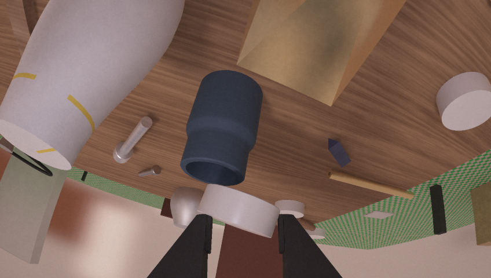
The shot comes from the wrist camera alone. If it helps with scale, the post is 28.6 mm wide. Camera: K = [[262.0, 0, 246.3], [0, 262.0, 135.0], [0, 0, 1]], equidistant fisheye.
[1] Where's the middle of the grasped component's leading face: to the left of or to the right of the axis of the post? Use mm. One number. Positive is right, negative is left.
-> 15
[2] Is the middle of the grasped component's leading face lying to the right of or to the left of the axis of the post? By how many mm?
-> Right, 15 mm
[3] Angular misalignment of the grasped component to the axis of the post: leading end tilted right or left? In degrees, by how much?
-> Right, 10 degrees
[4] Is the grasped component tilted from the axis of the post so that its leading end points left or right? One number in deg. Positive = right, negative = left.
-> 10
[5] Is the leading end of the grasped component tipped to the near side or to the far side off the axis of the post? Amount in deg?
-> Near side, 9 degrees
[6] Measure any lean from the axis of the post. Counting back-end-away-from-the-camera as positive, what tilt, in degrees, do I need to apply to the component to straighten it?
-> -9 degrees
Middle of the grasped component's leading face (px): (243, 198)
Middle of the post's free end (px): (211, 173)
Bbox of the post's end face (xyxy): [181, 159, 243, 185]
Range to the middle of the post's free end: 11.3 cm
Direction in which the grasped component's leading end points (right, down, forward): [0.34, -0.86, 0.37]
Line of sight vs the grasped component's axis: 82 degrees
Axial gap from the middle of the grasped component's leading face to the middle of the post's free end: 8 mm
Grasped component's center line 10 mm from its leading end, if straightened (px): (239, 221)
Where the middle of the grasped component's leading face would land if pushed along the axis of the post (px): (246, 181)
